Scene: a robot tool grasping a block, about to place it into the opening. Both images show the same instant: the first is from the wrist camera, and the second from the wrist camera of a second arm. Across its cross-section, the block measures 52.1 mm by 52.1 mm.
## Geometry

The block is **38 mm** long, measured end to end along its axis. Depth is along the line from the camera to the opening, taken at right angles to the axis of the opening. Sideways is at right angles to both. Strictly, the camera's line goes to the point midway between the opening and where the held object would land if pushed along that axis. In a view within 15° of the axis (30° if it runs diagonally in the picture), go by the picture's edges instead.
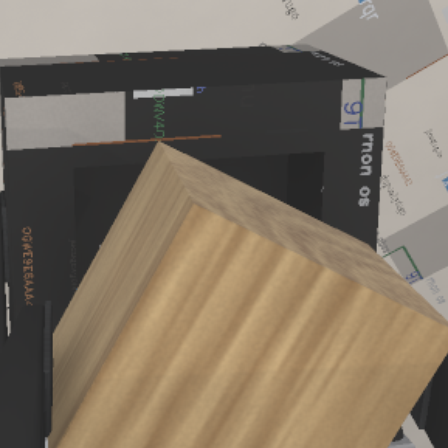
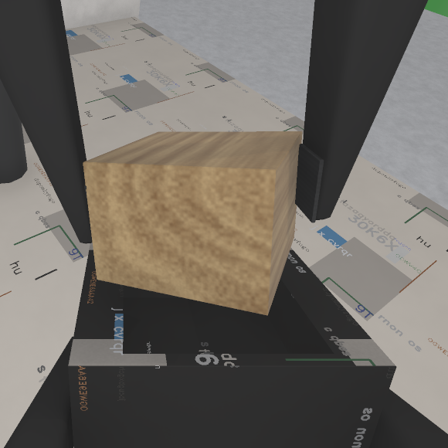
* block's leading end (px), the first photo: (206, 295)
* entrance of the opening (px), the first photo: (200, 278)
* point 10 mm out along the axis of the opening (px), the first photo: (212, 299)
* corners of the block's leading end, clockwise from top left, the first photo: (158, 140), (367, 244), (250, 438), (45, 346)
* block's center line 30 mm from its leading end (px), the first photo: (241, 371)
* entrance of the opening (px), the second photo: (207, 294)
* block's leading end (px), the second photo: (201, 257)
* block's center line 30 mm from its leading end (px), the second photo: (200, 172)
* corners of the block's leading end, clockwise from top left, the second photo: (96, 280), (162, 222), (294, 237), (267, 316)
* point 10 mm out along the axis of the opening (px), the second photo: (209, 269)
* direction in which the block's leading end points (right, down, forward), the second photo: [0.08, 0.93, 0.35]
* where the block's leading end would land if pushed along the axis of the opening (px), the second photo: (199, 290)
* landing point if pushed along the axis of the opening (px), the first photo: (190, 268)

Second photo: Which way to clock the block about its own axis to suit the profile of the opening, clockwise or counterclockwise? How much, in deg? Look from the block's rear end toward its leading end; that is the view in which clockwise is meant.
counterclockwise, 29°

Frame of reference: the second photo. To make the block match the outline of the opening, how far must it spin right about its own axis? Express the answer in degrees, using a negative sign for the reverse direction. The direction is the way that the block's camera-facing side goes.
+29

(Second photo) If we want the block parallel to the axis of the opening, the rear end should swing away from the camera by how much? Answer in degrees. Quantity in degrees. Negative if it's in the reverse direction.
-1

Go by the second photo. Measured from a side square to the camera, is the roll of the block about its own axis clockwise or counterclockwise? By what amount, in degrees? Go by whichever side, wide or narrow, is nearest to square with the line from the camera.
clockwise, 19°

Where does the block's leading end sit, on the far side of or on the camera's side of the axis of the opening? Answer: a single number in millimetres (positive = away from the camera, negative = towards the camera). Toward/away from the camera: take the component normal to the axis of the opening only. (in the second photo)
+2.1

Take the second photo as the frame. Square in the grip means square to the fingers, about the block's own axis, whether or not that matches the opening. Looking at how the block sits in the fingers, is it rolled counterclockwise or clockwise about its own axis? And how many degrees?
clockwise, 28°

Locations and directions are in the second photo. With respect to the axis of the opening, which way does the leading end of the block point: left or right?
right

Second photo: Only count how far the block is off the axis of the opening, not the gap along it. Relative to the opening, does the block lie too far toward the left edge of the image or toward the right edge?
It lies too far toward the left edge.

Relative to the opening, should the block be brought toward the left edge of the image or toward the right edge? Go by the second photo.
It should be brought toward the right edge.

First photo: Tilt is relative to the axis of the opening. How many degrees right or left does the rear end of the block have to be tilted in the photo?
3° right.

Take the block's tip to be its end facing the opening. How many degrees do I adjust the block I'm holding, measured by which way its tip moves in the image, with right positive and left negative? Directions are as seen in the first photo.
-3°
